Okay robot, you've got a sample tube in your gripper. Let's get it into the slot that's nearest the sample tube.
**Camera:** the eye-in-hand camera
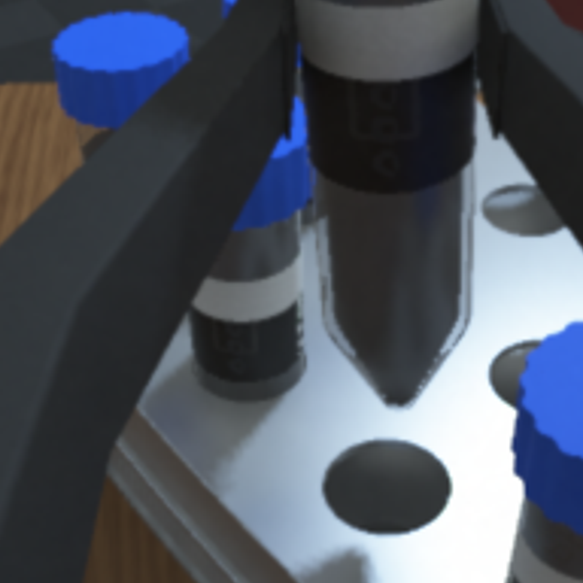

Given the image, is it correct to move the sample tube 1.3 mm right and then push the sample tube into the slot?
Not yet. That move goes the wrong way. Tilt the sample tube's upper end 2.9° right and 2.4° to the far side, pivoting on its tip. Move the sample tube 1.3 mm left. Then slide it straight in.
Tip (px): (399, 398)
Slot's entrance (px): (387, 485)
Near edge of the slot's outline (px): (384, 536)
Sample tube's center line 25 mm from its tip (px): (396, 298)
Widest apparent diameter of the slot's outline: 131 px
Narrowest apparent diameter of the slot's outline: 97 px
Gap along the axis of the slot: 25.1 mm
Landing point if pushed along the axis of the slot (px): (394, 484)
